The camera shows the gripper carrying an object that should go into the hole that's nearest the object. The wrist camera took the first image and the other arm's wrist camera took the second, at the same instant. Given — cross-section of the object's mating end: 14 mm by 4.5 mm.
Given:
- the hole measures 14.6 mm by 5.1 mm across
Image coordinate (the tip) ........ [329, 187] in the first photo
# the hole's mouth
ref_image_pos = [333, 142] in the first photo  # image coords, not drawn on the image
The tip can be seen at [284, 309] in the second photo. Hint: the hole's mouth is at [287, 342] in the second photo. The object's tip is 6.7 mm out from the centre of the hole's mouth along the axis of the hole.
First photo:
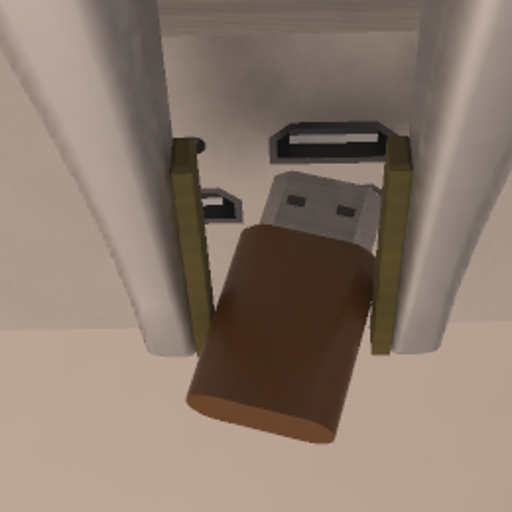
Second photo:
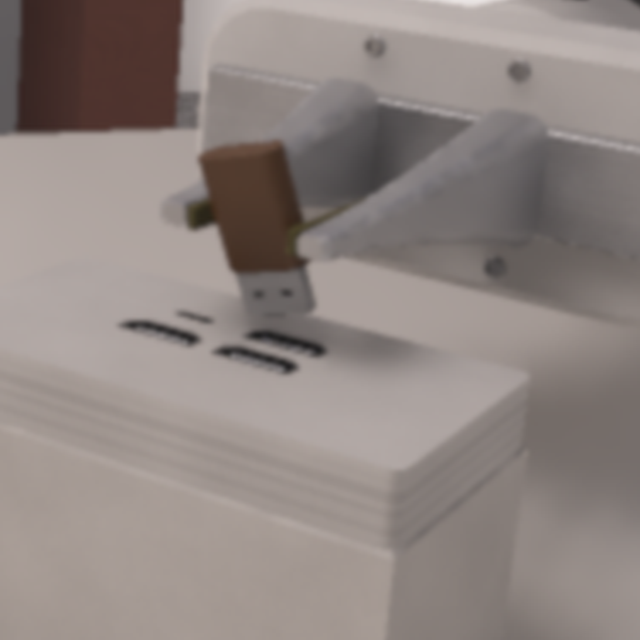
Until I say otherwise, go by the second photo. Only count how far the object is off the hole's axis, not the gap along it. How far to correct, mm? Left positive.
-1.2 mm
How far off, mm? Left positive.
1.2 mm
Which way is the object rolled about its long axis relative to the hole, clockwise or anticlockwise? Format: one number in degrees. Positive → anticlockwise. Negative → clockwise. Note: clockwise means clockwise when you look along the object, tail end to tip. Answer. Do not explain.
-1
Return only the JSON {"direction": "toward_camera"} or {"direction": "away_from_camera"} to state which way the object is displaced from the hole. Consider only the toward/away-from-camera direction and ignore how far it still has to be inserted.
{"direction": "toward_camera"}
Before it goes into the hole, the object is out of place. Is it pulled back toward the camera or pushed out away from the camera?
Pulled back
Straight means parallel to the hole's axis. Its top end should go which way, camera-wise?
Away from the camera.
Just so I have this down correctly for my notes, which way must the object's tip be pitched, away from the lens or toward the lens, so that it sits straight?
Toward
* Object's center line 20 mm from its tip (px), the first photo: [287, 328]
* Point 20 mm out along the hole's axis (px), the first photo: [339, 263]
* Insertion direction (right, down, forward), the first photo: [-0.01, -0.82, 0.58]
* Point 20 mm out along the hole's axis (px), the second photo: [296, 240]
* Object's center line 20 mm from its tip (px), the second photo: [256, 209]
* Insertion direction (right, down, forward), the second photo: [-0.07, 0.96, 0.28]
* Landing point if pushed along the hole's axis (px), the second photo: [281, 343]
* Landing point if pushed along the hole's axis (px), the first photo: [328, 149]
